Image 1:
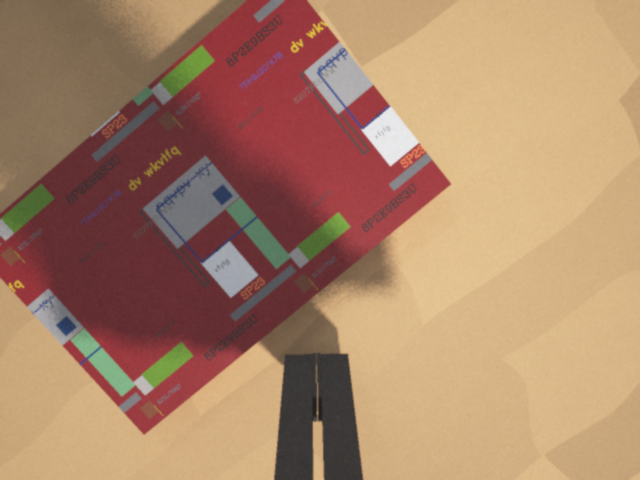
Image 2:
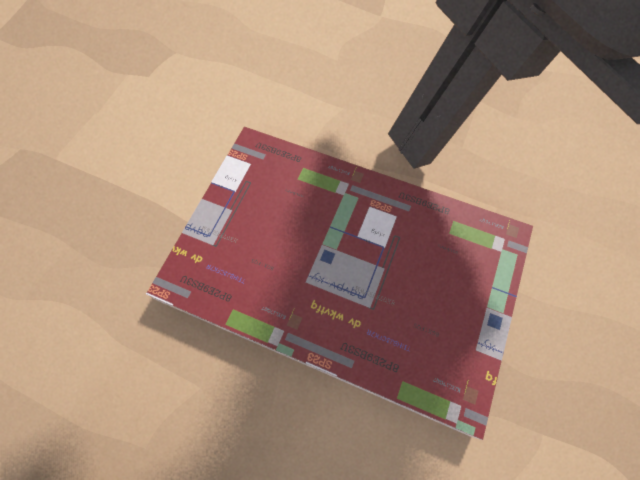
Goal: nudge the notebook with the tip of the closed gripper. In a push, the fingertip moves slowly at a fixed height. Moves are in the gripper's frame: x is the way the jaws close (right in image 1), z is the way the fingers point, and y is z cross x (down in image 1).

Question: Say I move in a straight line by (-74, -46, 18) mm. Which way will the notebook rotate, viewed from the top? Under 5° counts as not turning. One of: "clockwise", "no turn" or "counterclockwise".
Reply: clockwise

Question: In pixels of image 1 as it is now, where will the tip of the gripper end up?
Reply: (123, 244)

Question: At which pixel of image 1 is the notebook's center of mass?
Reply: (214, 212)
